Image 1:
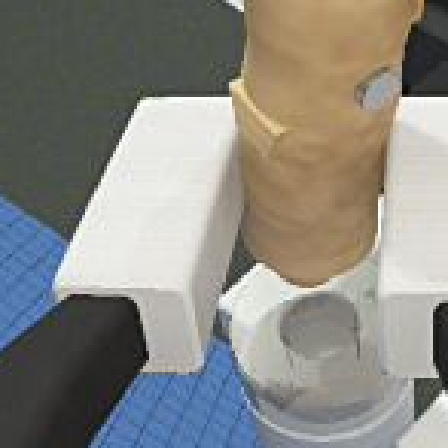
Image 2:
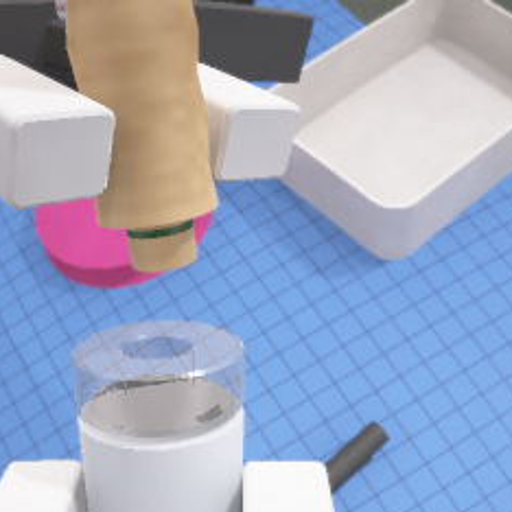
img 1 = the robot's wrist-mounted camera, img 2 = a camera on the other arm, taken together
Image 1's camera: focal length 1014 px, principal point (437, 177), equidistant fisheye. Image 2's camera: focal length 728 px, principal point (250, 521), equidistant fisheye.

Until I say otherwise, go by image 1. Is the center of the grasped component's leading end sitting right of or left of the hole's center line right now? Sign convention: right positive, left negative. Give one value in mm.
-0.2
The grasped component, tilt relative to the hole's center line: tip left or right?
left
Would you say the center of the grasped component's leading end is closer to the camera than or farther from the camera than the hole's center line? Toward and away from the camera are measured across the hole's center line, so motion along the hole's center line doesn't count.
farther
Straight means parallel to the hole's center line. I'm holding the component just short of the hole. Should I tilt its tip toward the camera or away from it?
Toward the camera.
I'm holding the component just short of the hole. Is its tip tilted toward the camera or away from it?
Away from the camera.
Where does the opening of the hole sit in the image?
(319, 323)
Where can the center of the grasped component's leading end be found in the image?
(306, 259)
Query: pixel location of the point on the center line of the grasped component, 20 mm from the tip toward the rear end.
(318, 118)
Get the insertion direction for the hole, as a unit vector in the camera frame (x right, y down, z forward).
[-0.01, 0.64, 0.76]
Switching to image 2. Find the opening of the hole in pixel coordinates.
(157, 345)
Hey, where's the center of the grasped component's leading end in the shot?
(165, 262)
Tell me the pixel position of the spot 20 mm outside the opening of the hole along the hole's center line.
(151, 166)
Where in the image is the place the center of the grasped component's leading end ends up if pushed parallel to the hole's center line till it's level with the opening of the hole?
(167, 347)
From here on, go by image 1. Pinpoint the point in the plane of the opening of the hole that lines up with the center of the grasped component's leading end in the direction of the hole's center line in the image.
(315, 313)
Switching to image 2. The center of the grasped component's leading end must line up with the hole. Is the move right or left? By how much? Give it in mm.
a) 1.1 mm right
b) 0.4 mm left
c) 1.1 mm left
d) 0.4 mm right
c
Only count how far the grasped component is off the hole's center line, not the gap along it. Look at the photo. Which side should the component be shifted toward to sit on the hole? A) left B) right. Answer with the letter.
A
